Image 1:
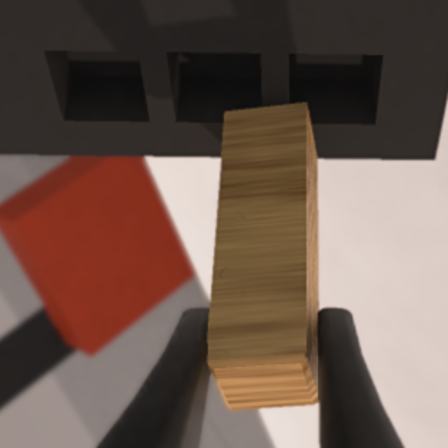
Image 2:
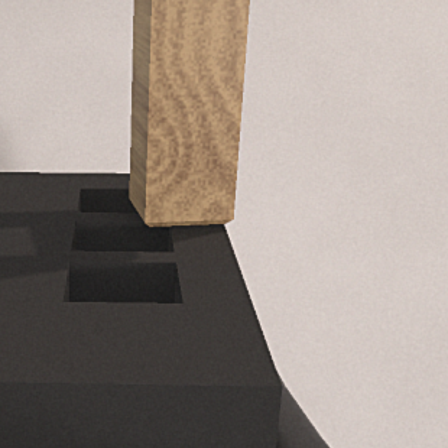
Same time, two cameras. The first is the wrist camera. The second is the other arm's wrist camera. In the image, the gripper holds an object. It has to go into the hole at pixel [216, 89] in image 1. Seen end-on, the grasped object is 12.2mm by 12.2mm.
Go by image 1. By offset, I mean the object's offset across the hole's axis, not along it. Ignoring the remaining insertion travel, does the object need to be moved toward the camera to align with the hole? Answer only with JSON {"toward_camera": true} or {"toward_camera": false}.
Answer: {"toward_camera": true}
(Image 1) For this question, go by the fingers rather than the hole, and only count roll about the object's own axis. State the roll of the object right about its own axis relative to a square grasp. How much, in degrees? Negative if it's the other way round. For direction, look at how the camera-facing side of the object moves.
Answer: -8
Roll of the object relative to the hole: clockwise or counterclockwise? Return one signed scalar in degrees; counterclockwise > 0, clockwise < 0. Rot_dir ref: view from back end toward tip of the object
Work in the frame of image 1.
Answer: 9
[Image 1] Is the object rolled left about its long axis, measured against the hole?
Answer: Yes
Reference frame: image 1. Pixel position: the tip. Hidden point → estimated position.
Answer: [272, 133]
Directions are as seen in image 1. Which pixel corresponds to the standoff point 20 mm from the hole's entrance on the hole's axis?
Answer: [207, 192]
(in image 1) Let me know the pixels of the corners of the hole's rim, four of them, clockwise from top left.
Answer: [166, 52], [260, 53], [262, 123], [175, 122]
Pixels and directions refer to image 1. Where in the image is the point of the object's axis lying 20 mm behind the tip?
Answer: [269, 235]
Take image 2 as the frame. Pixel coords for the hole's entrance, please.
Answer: [122, 235]
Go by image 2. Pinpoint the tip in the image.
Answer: [179, 213]
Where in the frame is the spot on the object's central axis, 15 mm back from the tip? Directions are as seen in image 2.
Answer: [184, 105]
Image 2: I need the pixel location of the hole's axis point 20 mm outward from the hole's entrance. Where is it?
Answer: [125, 80]
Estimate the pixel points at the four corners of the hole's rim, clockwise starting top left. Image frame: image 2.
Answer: [75, 220], [169, 221], [174, 252], [70, 250]
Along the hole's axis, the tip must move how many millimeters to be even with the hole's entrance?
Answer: 1 mm
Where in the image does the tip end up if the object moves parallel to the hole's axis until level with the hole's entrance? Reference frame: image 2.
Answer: [179, 218]
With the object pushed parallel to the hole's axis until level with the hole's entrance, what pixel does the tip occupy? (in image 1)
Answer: [272, 130]
